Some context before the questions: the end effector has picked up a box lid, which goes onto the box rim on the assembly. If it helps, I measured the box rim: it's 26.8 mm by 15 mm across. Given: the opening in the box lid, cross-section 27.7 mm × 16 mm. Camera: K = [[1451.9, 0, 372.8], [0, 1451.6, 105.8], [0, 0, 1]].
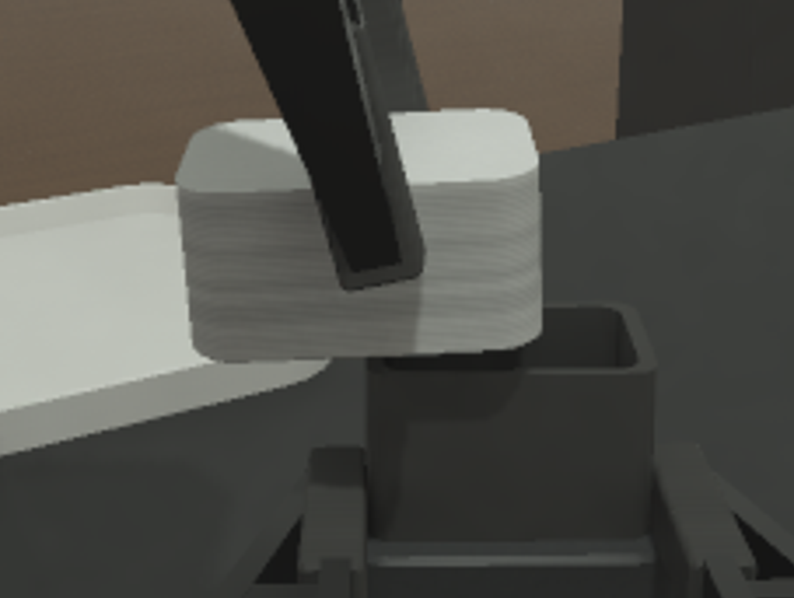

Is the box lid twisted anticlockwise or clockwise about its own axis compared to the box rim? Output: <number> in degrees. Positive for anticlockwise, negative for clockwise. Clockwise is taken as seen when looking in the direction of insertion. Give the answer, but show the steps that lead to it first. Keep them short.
Across its leading end, its midline runs from (199, 317) to (536, 301)
Matched to the box rim, that would run from (199, 318) to (536, 301)
So it's rolled about 0°
Final answer: 0
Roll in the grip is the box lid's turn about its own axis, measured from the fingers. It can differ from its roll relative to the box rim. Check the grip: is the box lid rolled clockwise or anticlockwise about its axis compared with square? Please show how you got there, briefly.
Across its leading end, its midline runs from (199, 317) to (536, 301)
Square in the fingers, that would run from (201, 311) to (537, 307)
So it's rolled about 5° anticlockwise
Final answer: Anticlockwise
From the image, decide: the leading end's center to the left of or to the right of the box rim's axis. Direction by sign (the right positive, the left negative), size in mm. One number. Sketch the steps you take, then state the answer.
Leading end at (367, 309), box rim at (506, 337)
Gap along the axis ≈ 2.9 mm
Pushed straight on, it lands at (367, 337)
Its miss has a component of 138.3 px to the left
Scale that way ≈ 10.53 px/mm
Offset = 138.3 / 10.53 = 13.1 mm
Final answer: -13.1
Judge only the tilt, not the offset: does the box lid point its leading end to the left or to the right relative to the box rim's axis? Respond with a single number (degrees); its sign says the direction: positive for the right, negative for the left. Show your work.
Leading end at (367, 309)
10 mm back along its center line: (361, 211)
If it were straight, that would be at (365, 211)
The difference has a component of 4.5 px to the left
At about 10.79 px/mm, that's 4.5 / 10.79 = 0.4 mm
Its tail end leans asin(0.4 / 10) = 2° that way, so its leading end points to the right
Final answer: 2
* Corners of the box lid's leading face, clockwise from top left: (211, 274), (526, 259), (548, 350), (185, 367)
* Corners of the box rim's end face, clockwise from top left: (365, 305), (633, 302), (662, 372), (364, 376)
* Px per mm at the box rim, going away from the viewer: 4.7
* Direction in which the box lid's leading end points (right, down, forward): [0.05, 0.95, 0.29]
